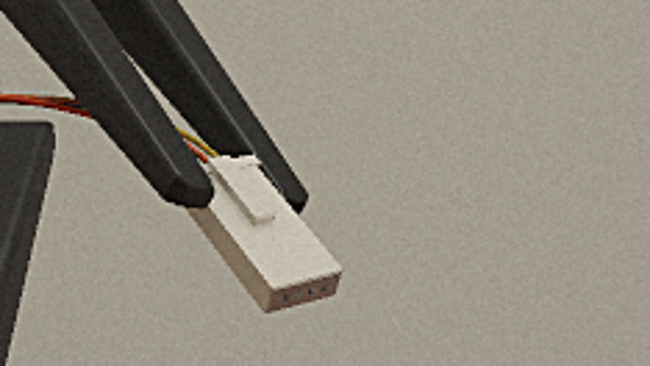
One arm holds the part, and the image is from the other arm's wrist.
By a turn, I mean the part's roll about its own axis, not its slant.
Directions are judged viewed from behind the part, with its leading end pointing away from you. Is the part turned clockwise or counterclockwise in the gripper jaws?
clockwise

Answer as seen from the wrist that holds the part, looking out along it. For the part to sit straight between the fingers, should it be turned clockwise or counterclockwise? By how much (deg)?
counterclockwise, 20 deg

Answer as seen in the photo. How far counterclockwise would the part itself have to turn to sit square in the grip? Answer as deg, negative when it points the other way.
-20

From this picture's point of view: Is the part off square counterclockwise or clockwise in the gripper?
counterclockwise
